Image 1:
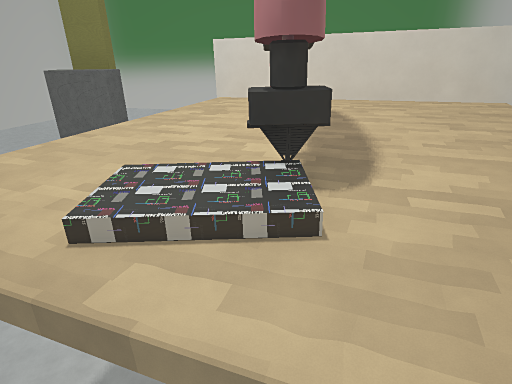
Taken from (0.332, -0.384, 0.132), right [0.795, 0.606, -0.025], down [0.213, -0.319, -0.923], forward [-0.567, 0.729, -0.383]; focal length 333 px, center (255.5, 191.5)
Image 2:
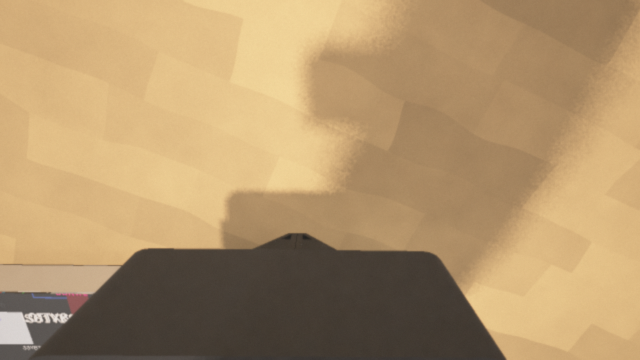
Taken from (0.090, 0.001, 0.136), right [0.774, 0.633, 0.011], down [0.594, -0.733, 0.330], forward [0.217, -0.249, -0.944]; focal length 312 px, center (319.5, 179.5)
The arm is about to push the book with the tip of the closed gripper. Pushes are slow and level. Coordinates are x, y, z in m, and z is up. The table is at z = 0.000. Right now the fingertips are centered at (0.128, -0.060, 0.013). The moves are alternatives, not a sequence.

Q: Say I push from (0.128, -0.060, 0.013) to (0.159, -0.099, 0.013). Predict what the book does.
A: It slides, and turns clockwise by about 10° (seen from above).

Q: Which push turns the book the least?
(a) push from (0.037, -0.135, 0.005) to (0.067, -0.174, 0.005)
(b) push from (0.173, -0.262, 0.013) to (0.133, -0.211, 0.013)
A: (b)

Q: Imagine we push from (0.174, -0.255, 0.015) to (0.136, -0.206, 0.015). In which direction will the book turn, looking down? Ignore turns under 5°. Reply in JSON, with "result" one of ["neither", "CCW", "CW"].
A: {"result": "neither"}

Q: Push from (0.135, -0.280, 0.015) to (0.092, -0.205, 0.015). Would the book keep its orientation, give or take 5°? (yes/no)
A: no

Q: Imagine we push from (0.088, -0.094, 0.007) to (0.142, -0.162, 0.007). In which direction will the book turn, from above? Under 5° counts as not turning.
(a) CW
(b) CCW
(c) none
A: a

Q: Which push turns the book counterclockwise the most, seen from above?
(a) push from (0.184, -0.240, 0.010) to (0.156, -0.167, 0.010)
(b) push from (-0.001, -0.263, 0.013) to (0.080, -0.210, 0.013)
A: (a)

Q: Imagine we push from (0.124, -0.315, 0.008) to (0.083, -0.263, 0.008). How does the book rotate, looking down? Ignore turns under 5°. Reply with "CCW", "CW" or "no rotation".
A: CW

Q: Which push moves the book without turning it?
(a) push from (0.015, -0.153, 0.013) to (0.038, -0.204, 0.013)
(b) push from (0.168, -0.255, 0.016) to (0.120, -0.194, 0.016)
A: (b)

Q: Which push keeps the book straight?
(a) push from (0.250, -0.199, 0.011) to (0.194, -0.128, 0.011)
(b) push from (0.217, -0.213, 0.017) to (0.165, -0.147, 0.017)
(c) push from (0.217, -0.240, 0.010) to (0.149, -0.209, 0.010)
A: (c)
